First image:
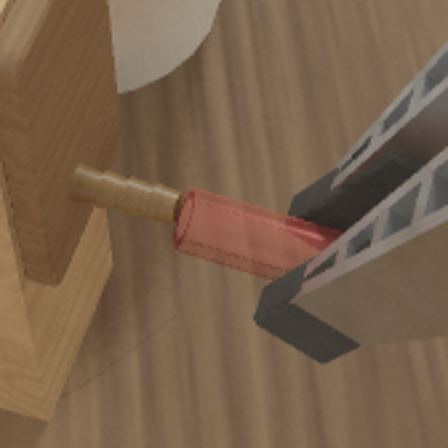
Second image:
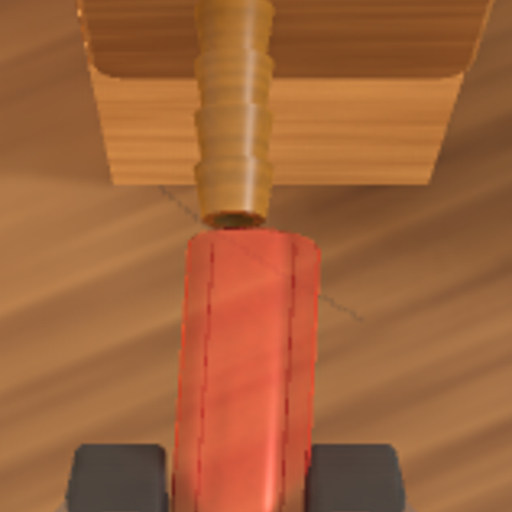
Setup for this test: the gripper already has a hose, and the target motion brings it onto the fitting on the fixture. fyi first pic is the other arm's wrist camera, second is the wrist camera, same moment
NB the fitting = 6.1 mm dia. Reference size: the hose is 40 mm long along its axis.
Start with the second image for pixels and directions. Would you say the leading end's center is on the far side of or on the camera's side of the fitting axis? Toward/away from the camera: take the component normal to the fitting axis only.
Far side
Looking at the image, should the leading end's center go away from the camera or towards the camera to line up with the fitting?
Towards
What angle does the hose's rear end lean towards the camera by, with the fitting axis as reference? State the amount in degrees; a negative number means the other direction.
0
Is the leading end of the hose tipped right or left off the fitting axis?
Right
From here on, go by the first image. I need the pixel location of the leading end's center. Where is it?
[184, 218]
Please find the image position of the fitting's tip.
[177, 207]
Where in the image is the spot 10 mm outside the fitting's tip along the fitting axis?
[238, 222]
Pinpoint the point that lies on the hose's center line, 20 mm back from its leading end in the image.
[303, 255]
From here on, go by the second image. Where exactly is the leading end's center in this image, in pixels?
[254, 245]
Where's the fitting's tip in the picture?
[233, 220]
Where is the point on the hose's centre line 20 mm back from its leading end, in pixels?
[239, 499]
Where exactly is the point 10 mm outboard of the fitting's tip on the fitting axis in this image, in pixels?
[233, 349]
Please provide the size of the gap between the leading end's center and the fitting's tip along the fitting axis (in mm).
0 mm
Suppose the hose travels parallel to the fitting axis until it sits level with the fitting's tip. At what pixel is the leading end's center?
[254, 240]
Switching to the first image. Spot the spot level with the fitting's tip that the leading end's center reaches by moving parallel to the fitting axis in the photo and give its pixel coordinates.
[181, 218]
